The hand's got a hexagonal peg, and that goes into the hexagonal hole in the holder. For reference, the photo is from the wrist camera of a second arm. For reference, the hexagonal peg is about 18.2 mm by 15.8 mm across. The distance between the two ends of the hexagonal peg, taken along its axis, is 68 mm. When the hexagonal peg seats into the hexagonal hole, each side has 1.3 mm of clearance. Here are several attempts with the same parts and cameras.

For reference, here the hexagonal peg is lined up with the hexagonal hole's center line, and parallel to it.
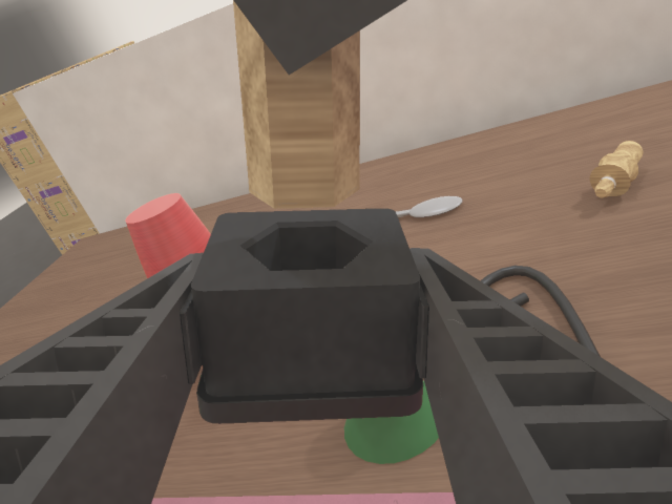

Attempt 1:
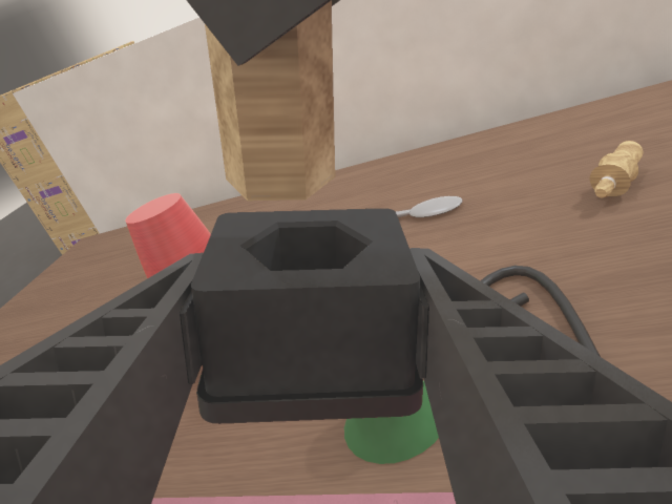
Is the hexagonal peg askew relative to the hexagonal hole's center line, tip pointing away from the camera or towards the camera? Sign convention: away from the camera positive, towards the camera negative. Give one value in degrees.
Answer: 7
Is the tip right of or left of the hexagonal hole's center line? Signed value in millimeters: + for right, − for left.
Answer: -4
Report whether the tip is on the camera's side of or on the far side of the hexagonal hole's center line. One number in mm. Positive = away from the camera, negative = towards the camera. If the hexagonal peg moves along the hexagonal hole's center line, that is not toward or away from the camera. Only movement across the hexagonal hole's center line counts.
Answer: 2
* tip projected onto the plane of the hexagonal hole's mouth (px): (284,239)
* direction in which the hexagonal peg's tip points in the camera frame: [0.02, 0.84, 0.54]

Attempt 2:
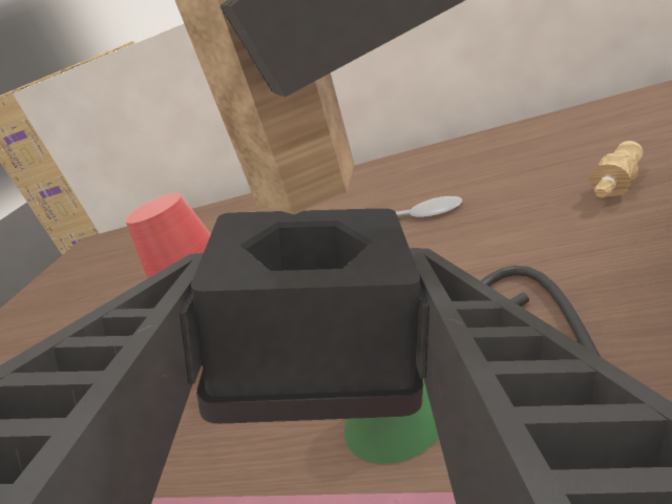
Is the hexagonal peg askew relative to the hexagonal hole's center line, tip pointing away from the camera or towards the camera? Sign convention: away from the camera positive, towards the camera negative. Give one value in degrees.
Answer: 11
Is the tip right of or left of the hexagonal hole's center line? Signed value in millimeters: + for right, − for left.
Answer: 0
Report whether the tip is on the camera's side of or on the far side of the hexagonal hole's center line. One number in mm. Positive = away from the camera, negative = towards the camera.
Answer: 3
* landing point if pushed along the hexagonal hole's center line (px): (308,235)
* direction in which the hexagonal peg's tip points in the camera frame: [0.25, 0.77, 0.59]

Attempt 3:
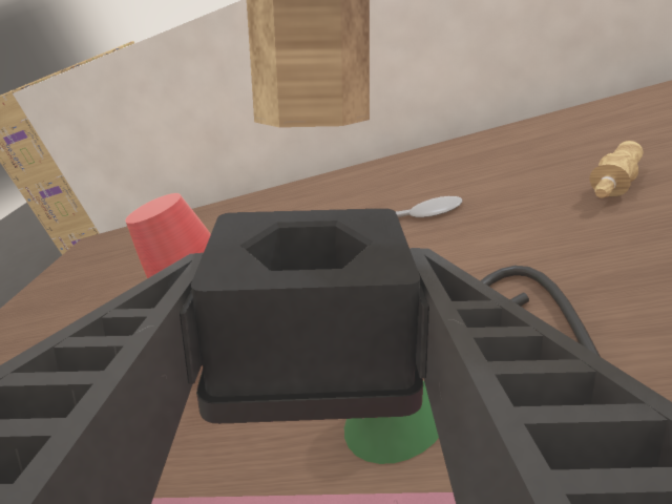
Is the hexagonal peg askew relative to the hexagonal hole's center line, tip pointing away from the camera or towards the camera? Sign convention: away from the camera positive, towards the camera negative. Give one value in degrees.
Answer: -6
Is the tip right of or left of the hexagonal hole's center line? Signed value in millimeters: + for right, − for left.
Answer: 2
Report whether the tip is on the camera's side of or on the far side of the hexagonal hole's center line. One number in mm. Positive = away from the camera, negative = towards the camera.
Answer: 1
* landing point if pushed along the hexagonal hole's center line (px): (315,241)
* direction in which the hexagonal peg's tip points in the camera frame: [0.02, 0.95, 0.33]

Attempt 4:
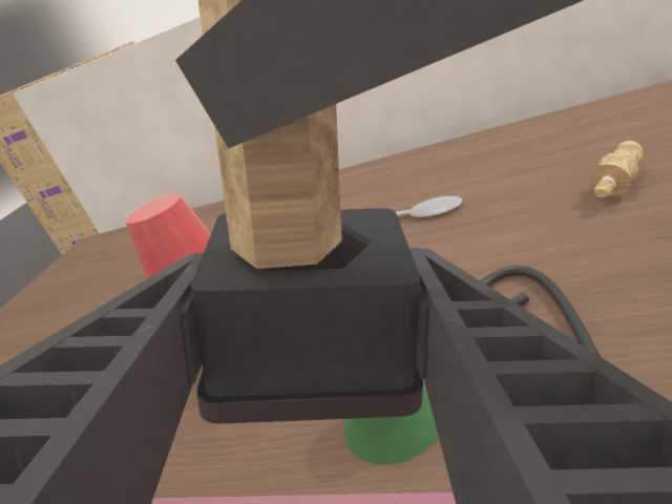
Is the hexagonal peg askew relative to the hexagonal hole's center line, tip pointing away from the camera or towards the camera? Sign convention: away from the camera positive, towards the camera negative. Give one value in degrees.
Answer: 0
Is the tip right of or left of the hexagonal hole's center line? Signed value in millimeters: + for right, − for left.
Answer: -3
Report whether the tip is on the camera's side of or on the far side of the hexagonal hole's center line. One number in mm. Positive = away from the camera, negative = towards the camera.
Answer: -4
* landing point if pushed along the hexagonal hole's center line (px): (287,254)
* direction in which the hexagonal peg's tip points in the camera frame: [0.04, 0.90, 0.43]
